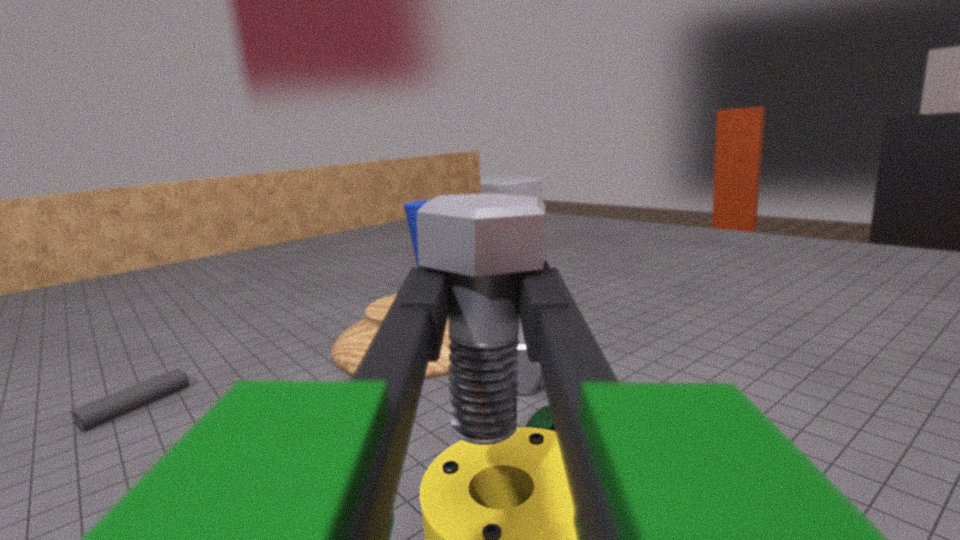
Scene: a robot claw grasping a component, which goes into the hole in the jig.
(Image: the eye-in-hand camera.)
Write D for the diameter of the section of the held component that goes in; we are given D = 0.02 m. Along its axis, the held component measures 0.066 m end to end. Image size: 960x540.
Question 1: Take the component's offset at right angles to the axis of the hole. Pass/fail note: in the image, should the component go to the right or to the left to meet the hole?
To the right
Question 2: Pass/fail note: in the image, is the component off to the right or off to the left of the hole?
Off to the left
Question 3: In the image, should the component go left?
No
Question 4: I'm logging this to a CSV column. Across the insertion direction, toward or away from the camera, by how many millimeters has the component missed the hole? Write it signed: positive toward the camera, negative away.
6
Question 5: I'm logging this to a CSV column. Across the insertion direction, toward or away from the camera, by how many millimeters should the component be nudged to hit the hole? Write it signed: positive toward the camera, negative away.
-6
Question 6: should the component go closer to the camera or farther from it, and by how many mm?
farther from the camera, 6 mm
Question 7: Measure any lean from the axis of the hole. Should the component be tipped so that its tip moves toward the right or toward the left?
Its tip should move toward the right.
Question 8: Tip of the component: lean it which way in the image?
Right
